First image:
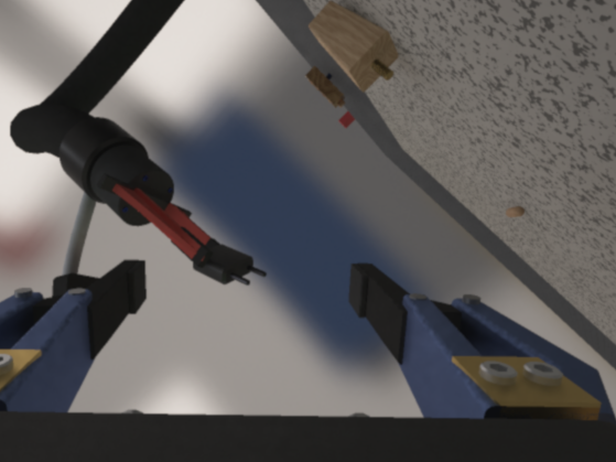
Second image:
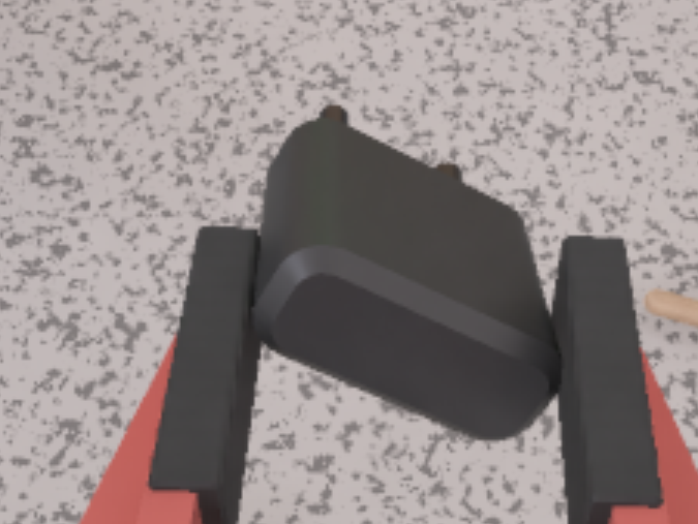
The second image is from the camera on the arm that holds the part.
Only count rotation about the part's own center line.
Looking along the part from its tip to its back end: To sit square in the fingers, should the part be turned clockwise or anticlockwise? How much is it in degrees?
Clockwise, 29°

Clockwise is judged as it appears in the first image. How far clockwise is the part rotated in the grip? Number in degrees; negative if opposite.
-29
